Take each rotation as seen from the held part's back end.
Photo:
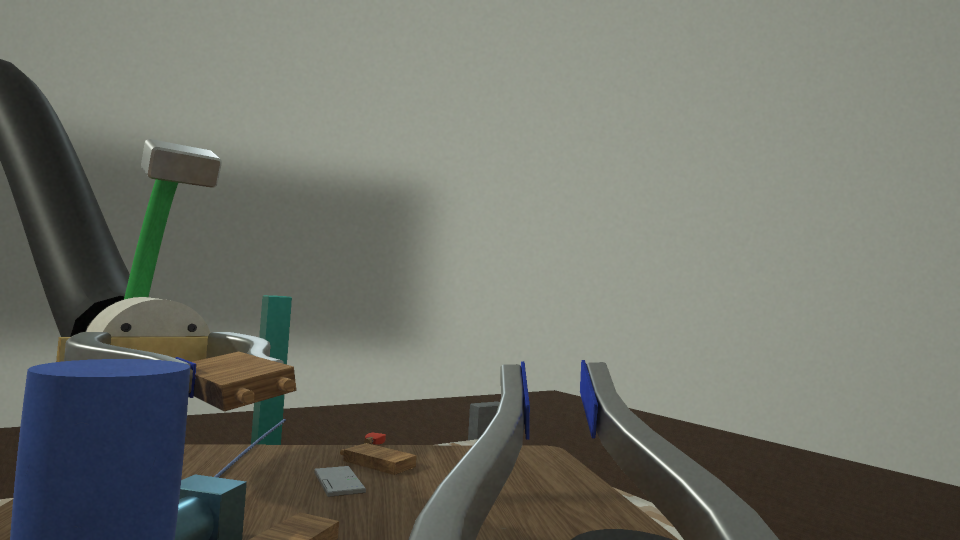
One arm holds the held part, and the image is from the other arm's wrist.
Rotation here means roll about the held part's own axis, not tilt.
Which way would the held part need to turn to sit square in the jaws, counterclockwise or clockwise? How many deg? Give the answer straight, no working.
counterclockwise, 11 degrees
